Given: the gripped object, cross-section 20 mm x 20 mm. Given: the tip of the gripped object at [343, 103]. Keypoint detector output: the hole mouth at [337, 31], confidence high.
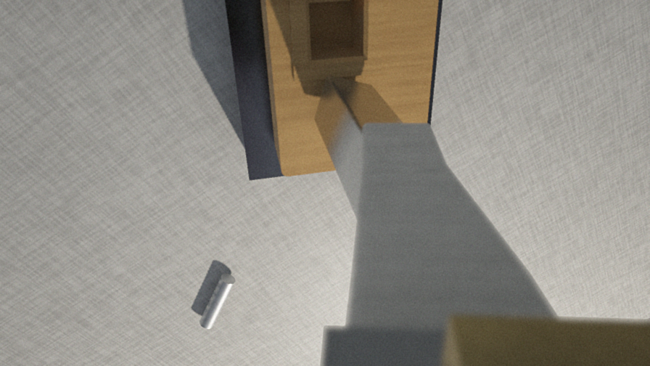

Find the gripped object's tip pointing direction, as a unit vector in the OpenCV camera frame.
[-0.19, -0.52, 0.83]

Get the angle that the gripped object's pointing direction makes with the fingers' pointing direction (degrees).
15

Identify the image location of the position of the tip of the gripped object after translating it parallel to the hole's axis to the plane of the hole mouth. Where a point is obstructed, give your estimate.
[340, 99]

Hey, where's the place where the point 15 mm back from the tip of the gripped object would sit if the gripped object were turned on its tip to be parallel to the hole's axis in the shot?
[353, 117]

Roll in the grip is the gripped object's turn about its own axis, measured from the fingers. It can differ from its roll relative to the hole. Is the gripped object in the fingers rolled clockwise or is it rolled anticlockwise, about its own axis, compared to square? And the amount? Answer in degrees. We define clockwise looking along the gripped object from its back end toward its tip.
18° clockwise

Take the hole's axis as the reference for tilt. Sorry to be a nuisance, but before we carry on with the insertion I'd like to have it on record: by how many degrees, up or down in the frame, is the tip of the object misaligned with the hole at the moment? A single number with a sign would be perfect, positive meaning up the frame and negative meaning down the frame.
+2°

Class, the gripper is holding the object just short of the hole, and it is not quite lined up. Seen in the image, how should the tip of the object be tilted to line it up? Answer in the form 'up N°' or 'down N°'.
down 2°

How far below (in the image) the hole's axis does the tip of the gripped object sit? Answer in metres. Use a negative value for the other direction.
0.027

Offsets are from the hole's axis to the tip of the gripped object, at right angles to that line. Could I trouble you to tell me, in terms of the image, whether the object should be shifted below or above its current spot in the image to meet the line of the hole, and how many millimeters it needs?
Above, 27 mm

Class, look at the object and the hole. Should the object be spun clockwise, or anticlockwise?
anticlockwise

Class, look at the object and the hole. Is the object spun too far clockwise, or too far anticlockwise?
clockwise
